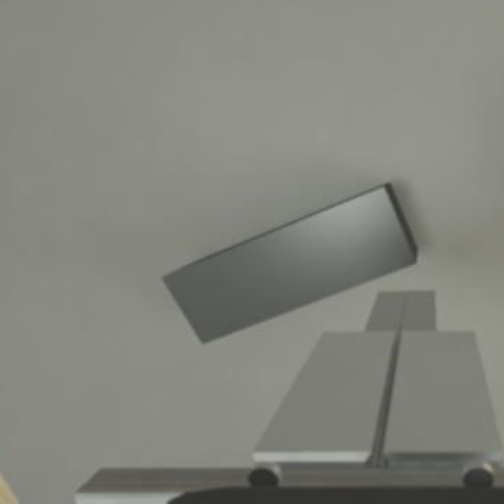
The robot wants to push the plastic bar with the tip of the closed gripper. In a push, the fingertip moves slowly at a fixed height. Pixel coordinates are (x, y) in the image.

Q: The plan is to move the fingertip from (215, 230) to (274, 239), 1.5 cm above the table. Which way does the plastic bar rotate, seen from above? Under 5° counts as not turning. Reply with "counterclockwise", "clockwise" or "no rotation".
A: no rotation
